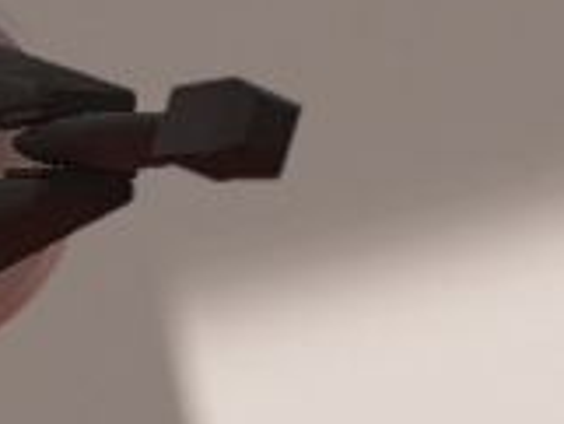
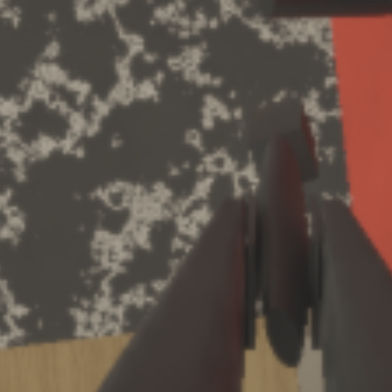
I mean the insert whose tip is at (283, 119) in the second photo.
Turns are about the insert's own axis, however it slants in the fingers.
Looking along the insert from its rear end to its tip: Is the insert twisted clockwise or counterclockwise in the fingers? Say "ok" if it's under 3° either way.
Counterclockwise
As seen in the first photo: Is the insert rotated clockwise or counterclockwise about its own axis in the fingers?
Clockwise
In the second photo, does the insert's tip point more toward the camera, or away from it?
Away
